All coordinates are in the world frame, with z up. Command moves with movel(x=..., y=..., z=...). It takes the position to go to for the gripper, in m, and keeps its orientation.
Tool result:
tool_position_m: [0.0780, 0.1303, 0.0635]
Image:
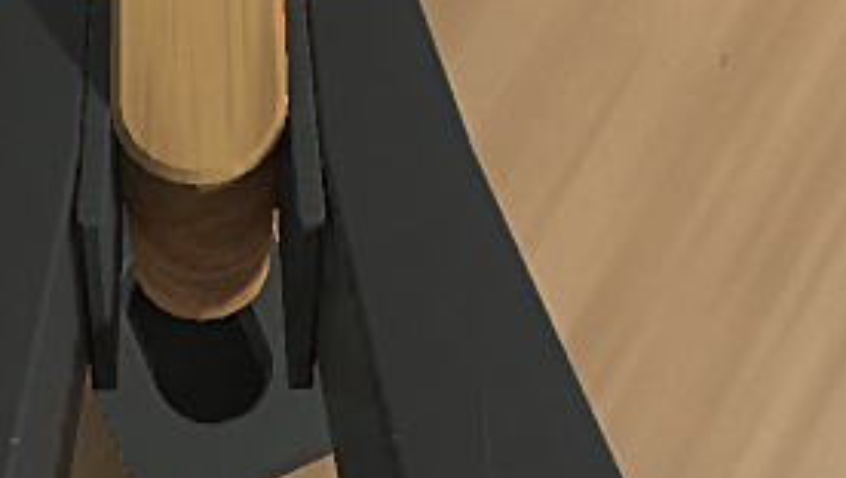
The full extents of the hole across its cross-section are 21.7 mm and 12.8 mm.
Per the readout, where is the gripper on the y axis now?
0.1303
